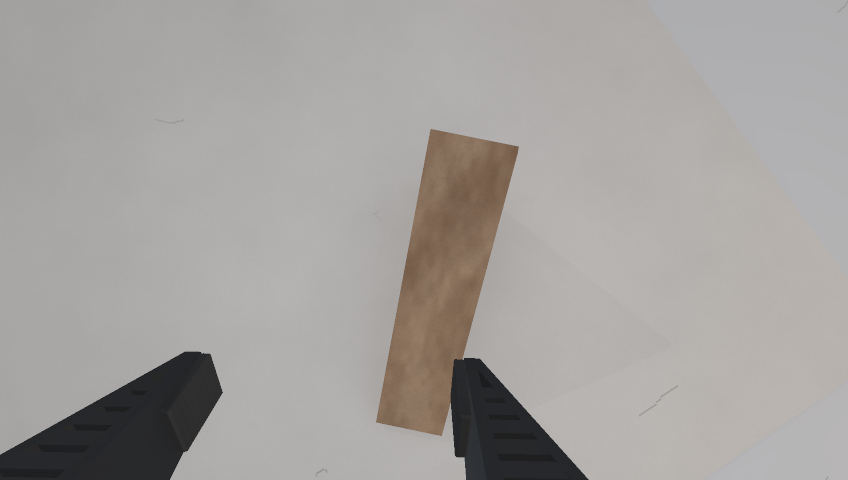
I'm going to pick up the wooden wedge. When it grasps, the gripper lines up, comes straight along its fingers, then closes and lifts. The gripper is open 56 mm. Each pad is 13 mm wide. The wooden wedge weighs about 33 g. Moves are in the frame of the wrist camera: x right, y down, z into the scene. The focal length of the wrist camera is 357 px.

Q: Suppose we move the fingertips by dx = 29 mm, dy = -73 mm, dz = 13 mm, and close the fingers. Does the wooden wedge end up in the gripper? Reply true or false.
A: false
